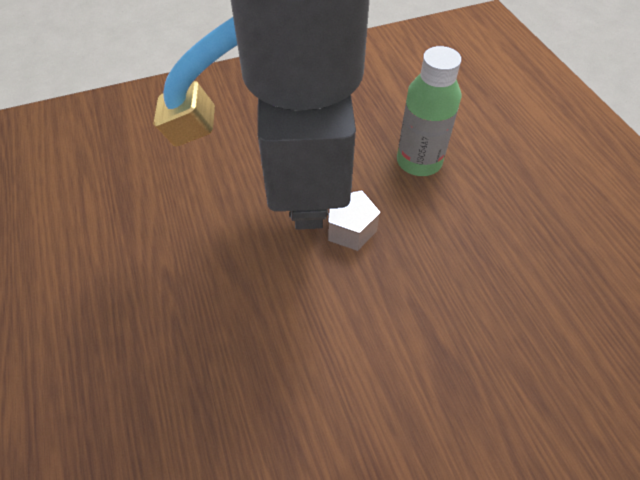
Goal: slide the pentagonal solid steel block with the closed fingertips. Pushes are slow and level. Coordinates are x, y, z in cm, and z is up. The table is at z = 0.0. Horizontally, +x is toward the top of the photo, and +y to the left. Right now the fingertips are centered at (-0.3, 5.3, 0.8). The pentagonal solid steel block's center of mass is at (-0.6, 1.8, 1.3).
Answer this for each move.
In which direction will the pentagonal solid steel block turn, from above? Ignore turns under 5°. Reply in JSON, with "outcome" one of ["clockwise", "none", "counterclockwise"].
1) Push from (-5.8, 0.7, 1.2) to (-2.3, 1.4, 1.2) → {"outcome": "none"}
